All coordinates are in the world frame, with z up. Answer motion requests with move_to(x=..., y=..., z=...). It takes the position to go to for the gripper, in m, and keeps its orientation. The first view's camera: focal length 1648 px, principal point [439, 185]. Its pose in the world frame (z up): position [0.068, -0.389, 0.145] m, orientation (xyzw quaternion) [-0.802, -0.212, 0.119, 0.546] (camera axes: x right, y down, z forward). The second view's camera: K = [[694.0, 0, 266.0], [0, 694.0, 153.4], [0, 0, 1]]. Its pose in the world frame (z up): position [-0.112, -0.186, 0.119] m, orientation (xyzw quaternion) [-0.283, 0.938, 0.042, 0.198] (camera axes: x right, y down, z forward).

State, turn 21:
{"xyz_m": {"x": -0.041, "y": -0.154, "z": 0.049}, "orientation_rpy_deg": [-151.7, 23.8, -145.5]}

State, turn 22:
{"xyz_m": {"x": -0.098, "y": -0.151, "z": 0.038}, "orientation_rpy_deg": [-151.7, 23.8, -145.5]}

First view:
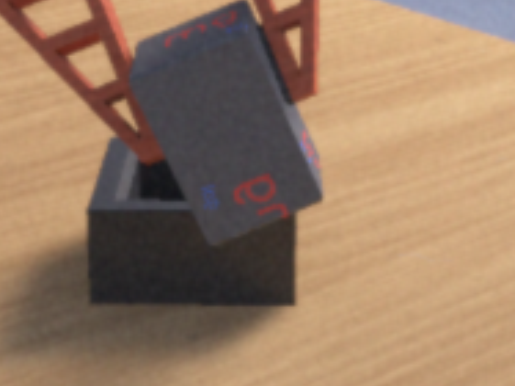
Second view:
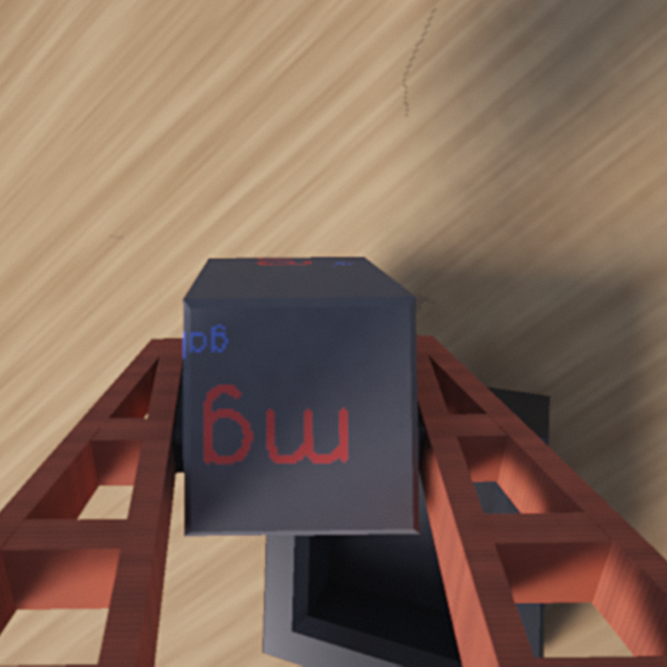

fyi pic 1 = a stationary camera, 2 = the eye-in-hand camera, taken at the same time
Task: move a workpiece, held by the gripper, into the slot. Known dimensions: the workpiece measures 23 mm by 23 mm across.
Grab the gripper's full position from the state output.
{"x": -0.098, "y": -0.151, "z": 0.038}
